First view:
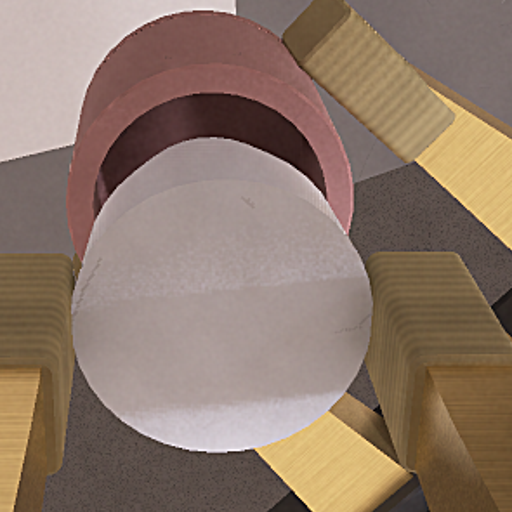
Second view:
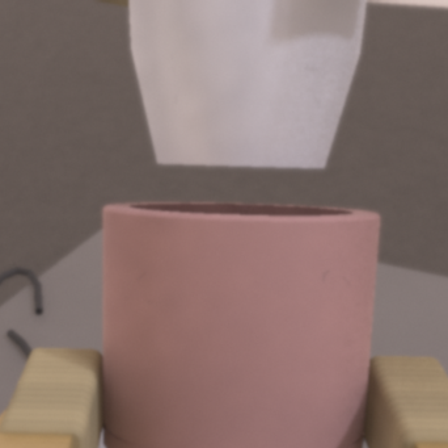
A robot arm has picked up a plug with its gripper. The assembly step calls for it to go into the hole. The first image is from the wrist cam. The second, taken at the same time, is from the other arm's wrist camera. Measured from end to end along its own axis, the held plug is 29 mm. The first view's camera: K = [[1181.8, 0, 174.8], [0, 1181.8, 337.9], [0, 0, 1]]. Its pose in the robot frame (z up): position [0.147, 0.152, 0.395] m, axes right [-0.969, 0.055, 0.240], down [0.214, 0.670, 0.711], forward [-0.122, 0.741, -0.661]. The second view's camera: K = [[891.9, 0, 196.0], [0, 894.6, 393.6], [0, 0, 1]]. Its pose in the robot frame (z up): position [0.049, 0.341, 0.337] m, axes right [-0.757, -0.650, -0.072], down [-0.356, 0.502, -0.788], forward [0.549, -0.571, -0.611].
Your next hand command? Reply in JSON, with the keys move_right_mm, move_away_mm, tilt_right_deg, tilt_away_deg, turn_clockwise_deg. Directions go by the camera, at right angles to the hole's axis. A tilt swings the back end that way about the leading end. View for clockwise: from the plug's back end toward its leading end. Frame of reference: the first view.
{"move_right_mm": 0.3, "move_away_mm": 0.0, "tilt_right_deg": 0, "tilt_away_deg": 0, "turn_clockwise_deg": 0}
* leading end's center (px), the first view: [209, 223]
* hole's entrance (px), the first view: [210, 207]
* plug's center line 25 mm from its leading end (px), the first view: [220, 308]
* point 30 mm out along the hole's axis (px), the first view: [222, 306]
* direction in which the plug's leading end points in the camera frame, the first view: [-0.02, -0.45, 0.89]
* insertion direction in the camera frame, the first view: [-0.02, -0.45, 0.89]
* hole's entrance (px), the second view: [240, 208]
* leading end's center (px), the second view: [240, 165]
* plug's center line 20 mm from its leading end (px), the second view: [246, 5]
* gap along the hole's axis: 6 mm
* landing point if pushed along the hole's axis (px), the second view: [239, 208]
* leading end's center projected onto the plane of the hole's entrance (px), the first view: [207, 207]
